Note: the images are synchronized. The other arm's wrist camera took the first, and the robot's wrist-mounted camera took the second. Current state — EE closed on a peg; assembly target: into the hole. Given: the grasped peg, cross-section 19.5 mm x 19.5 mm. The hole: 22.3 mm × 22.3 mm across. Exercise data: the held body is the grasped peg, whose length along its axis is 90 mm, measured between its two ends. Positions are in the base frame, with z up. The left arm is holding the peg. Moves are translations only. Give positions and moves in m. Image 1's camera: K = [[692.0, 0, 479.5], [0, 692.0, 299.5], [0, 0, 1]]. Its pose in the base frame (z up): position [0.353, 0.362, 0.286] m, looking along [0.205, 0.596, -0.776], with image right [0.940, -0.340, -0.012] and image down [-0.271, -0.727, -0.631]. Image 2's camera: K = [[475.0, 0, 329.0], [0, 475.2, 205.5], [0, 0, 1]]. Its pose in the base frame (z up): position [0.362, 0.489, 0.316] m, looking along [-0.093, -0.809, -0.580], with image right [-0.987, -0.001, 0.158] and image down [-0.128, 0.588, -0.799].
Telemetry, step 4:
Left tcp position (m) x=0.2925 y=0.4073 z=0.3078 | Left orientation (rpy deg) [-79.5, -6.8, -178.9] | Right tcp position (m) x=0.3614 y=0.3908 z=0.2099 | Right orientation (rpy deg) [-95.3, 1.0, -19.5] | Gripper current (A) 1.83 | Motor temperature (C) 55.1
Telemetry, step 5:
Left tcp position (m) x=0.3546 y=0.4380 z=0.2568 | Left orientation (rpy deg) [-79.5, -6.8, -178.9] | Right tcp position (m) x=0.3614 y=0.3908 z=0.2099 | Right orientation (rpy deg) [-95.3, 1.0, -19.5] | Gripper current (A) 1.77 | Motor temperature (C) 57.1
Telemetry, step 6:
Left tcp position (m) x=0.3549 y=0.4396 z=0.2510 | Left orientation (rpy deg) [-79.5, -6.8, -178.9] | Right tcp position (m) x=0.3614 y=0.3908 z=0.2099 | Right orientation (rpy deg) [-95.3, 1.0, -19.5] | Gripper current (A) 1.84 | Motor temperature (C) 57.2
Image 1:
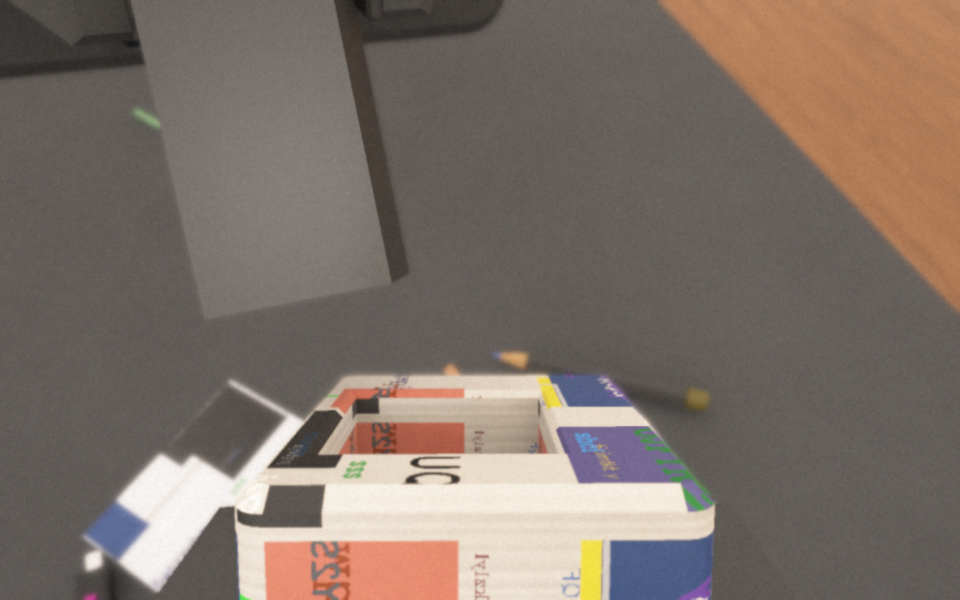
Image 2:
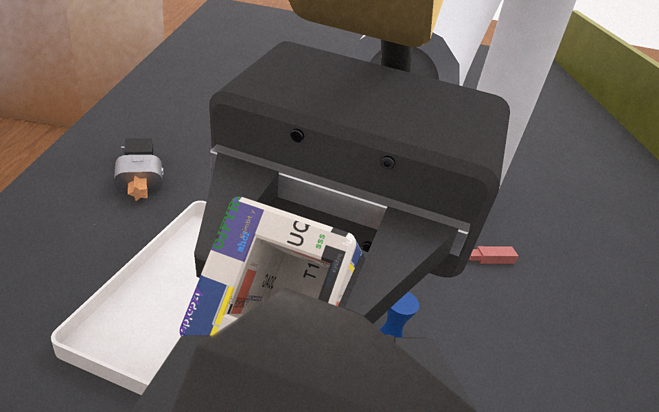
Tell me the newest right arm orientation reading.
[-95.3, 1.0, -19.5]
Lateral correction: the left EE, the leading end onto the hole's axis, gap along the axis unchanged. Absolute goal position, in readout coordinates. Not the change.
x=0.3668 y=0.4291 z=0.2566
